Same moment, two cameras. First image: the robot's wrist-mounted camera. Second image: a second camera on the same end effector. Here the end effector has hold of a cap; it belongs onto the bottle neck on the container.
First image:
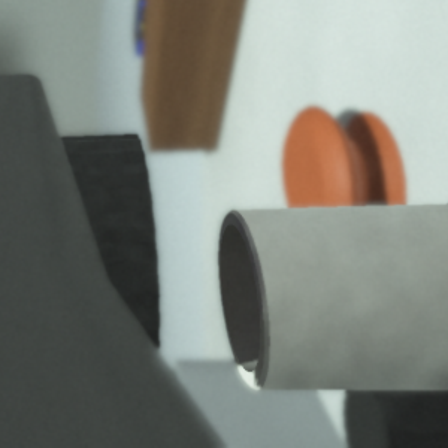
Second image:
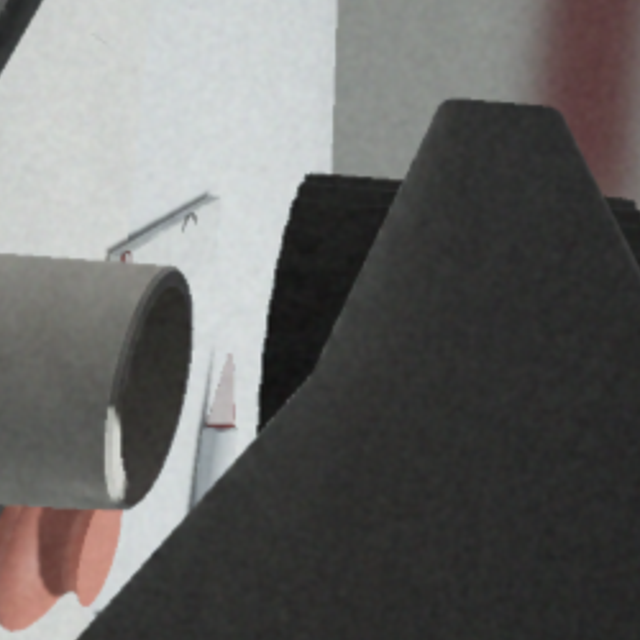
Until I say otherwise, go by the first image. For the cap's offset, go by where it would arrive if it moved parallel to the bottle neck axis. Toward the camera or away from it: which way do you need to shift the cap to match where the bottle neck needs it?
Toward
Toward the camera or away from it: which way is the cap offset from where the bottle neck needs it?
Away
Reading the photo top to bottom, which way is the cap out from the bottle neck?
Toward the top
